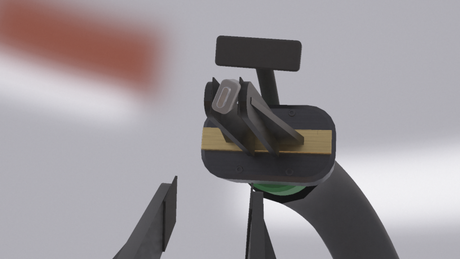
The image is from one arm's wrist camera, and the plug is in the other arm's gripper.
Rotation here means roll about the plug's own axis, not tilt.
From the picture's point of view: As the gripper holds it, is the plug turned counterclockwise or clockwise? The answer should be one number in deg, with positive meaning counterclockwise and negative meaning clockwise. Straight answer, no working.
-23

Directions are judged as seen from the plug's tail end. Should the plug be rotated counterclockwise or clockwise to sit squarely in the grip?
clockwise

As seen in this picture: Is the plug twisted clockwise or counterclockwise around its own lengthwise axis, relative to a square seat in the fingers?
clockwise
